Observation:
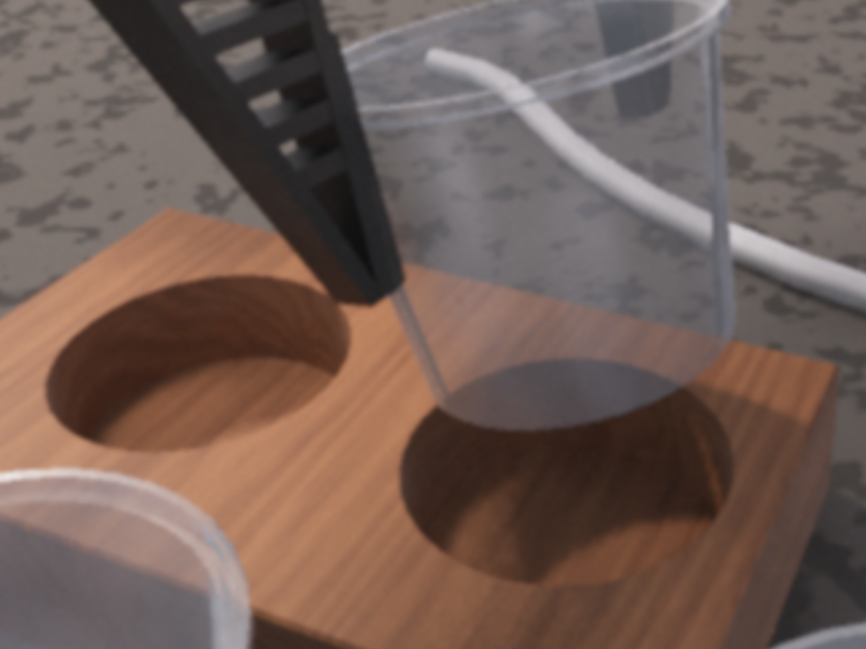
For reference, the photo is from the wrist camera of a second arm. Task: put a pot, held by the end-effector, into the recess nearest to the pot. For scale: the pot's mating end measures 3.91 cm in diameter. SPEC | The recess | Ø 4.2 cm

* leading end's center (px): (581, 344)
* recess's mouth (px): (566, 458)
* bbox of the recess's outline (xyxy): [399, 358, 733, 586]
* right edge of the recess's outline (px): (732, 451)
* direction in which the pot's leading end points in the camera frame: [0.20, 0.93, 0.30]
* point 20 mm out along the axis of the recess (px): (562, 326)
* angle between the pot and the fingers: 0°
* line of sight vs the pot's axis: 64°
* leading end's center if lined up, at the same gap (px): (564, 375)
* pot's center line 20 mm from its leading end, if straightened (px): (577, 205)
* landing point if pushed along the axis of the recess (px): (583, 424)
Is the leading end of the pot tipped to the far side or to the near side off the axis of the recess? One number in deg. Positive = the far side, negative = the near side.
-9
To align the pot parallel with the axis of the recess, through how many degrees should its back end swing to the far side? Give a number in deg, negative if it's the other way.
-9
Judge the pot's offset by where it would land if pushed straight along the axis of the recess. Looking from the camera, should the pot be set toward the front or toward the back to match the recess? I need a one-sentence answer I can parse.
It should be set toward the front.
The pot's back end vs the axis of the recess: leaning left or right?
left
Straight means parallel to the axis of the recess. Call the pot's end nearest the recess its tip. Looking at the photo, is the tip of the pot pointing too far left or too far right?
It's pointing too far right.
